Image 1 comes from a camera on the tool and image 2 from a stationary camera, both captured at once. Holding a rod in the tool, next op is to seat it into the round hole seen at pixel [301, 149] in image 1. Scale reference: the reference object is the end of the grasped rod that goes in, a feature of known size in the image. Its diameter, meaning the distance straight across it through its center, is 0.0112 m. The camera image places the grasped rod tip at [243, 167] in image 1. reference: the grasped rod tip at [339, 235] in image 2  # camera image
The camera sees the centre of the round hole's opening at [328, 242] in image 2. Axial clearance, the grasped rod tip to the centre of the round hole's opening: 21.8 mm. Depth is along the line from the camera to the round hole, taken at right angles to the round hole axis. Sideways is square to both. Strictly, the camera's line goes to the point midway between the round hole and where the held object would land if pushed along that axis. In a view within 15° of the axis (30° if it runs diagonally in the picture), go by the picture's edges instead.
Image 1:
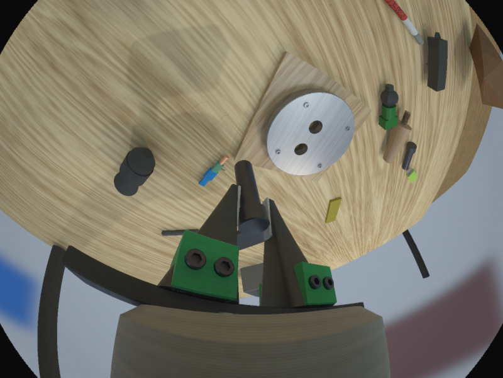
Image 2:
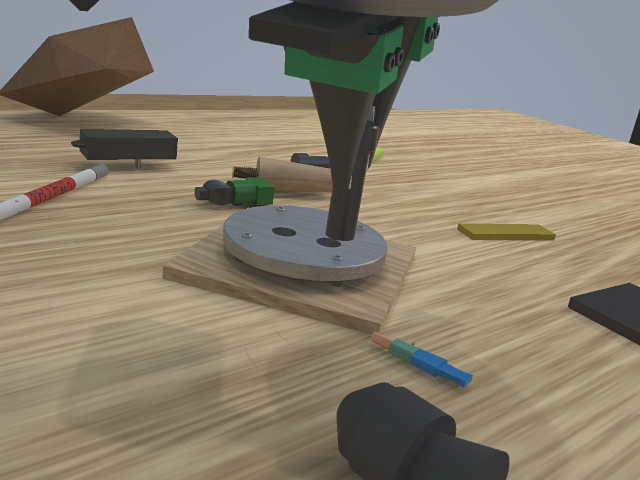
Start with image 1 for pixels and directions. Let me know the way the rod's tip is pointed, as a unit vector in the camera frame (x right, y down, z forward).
[-0.15, -0.73, 0.67]
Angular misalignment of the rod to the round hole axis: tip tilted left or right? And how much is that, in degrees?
0 deg
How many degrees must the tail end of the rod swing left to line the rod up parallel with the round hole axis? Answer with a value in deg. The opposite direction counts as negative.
0
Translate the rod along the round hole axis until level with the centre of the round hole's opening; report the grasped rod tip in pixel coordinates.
[239, 147]
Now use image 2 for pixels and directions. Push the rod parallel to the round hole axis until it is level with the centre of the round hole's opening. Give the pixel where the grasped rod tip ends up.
[331, 287]
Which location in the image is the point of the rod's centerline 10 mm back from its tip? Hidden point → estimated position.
[344, 210]
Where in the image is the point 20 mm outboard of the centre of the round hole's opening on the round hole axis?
[335, 201]
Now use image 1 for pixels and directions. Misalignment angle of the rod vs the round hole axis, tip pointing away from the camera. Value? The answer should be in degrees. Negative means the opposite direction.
0
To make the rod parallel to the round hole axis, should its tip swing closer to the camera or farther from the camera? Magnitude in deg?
0 deg
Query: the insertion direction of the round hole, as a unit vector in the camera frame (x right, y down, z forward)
[-0.15, -0.73, 0.67]
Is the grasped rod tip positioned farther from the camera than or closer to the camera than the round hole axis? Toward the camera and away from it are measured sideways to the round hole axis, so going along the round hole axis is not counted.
Closer
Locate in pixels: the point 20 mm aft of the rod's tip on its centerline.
[247, 190]
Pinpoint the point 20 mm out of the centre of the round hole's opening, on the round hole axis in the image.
[310, 165]
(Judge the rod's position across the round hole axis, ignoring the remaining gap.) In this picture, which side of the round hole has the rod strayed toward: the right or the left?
It has strayed toward the left.
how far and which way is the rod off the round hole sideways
42.1 mm left
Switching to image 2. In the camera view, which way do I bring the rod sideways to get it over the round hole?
To the left
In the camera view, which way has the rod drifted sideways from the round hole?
To the right
